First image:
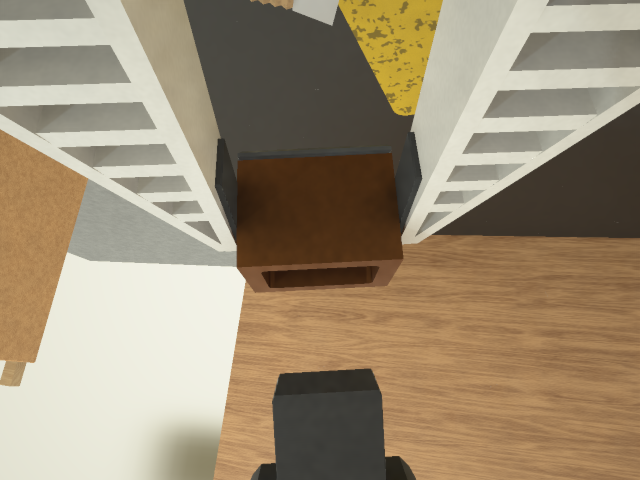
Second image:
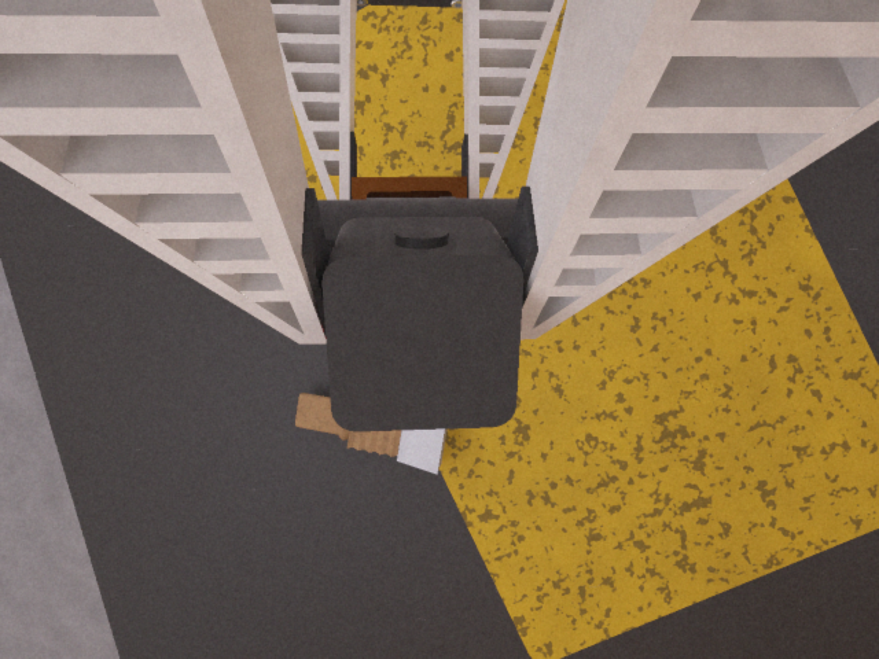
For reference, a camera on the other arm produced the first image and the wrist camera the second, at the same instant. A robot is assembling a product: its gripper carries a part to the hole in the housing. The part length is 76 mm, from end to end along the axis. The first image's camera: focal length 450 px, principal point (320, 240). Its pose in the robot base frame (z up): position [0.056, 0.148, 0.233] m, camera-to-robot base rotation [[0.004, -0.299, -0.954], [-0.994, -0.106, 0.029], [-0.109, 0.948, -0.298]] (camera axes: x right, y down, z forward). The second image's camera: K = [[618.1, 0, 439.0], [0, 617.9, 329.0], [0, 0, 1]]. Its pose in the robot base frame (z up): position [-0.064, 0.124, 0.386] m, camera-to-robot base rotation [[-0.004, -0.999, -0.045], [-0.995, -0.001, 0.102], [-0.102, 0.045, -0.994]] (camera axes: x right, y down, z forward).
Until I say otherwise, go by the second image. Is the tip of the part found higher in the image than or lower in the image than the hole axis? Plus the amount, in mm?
lower, 4.3 mm
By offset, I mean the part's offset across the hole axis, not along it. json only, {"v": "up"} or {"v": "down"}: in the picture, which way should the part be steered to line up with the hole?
{"v": "up"}
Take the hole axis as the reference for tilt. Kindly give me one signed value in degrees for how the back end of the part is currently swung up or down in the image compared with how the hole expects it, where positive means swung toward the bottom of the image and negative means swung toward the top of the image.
+20°
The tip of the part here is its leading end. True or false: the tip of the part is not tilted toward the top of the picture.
False
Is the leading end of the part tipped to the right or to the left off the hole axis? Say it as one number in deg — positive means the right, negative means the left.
-1
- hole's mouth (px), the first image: (320, 277)
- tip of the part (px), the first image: (326, 381)
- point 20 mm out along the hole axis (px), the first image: (325, 372)
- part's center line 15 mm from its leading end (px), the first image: (329, 449)
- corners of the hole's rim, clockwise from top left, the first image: (260, 271), (380, 265), (372, 283), (269, 288)
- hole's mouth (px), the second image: (410, 220)
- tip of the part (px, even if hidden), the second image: (411, 225)
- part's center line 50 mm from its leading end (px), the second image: (418, 288)
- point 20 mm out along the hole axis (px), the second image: (411, 208)
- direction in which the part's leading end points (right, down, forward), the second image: [-0.06, -0.38, 0.92]
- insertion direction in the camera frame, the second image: [-0.06, -0.03, 1.00]
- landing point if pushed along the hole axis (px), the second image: (410, 235)
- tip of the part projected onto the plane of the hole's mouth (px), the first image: (321, 282)
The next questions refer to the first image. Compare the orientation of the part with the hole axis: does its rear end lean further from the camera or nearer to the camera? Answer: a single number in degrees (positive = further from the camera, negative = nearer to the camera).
20
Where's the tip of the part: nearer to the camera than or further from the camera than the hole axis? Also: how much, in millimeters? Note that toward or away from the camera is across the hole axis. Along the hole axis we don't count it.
further, 4.3 mm
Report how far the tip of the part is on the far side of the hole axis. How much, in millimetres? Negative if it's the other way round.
4.3
